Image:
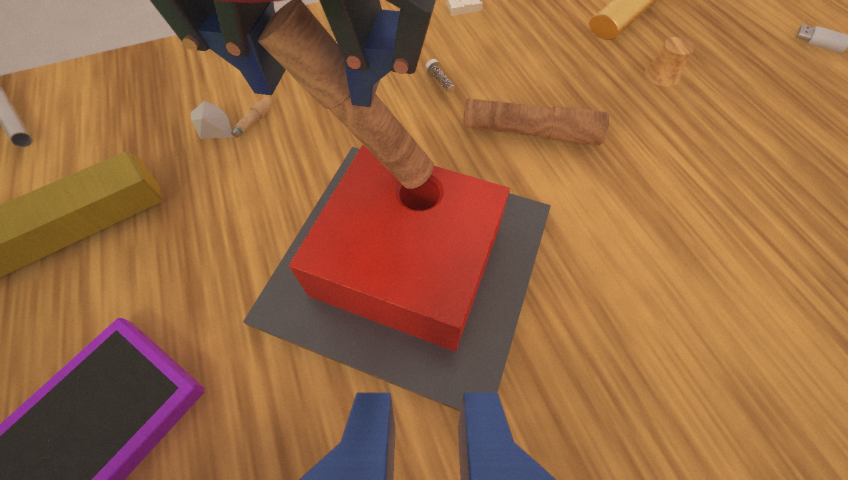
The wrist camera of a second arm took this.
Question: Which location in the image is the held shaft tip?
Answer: (418, 174)
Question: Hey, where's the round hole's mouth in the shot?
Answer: (419, 191)
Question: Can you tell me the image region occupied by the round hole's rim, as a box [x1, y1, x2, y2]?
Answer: [399, 175, 440, 208]
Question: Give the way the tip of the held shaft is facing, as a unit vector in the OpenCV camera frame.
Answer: [0.54, 0.50, 0.68]
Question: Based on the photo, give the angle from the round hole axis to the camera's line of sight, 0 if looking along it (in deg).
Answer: 37°
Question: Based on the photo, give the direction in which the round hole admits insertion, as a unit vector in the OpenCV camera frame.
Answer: [0.01, 0.50, 0.87]
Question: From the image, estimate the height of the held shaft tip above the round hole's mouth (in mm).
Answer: 4.4 mm
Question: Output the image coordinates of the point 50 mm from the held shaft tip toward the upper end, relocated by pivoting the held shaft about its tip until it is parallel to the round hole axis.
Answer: (415, 86)
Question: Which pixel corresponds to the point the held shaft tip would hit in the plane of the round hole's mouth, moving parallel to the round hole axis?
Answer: (418, 180)
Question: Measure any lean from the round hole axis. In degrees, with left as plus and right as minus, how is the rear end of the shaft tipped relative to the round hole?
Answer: +32°
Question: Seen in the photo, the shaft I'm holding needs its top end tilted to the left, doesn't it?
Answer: No
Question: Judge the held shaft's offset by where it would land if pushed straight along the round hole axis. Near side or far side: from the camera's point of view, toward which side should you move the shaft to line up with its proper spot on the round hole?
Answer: Near side
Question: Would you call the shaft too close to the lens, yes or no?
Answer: No
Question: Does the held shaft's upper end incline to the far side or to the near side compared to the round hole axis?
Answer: Far side
